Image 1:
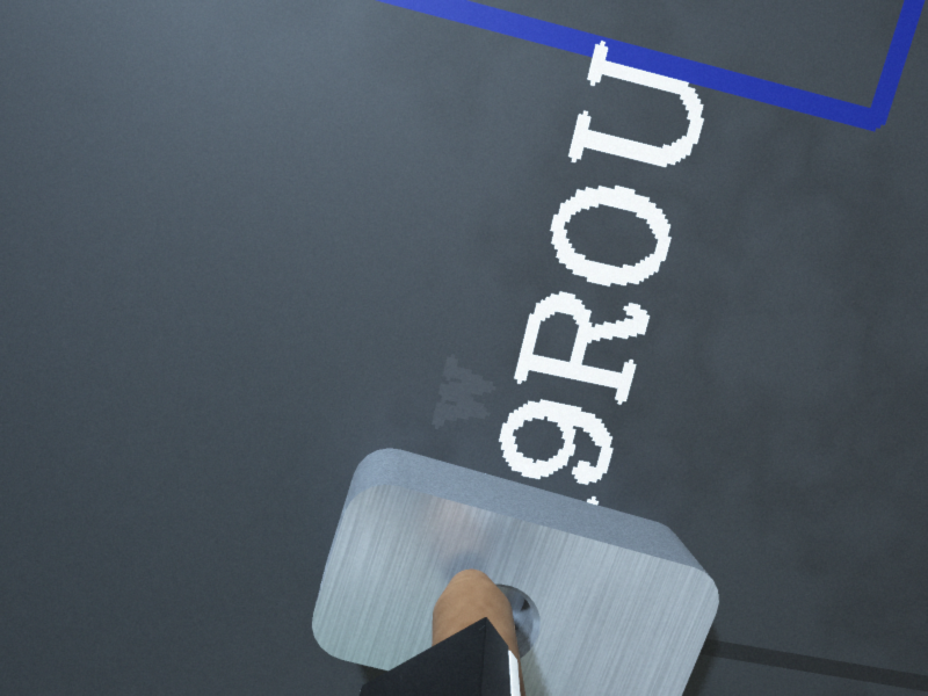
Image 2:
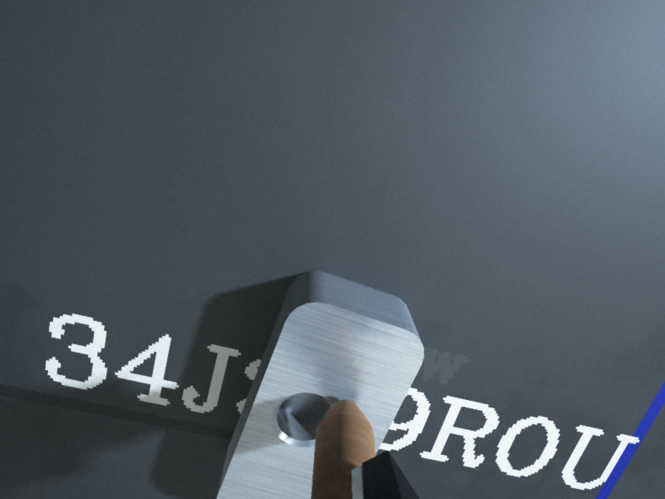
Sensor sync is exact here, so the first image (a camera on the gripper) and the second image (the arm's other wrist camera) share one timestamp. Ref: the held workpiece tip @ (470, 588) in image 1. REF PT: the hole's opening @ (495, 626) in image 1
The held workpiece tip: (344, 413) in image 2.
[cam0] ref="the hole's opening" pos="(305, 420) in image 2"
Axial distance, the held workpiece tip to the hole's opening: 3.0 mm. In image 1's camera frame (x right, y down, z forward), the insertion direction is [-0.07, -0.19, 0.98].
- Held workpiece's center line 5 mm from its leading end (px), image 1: (471, 607)
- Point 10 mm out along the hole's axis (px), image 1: (502, 662)
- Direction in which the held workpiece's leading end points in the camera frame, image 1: [-0.03, -0.24, 0.97]
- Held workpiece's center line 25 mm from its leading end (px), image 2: (345, 497)
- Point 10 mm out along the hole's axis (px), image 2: (304, 450)
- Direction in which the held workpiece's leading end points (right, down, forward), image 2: [0.02, -0.30, 0.95]
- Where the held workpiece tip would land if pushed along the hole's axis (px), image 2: (343, 405)
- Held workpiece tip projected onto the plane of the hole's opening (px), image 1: (469, 579)

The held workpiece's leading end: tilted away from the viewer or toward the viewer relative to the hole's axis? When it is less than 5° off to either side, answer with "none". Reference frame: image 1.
none

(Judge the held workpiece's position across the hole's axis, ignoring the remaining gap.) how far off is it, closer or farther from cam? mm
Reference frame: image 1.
closer, 9.7 mm

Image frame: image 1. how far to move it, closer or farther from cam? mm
farther, 9.7 mm

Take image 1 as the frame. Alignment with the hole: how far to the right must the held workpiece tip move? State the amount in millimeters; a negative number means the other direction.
+3.0

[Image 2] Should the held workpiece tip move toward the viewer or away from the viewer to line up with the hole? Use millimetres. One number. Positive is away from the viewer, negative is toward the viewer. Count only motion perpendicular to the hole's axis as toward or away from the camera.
+3.9

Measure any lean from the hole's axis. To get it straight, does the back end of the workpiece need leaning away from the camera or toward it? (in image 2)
Away from the camera

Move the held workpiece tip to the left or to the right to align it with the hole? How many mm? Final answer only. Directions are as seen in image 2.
Left, 9.4 mm

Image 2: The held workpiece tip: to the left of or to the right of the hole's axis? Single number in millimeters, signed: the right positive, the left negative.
+9.4
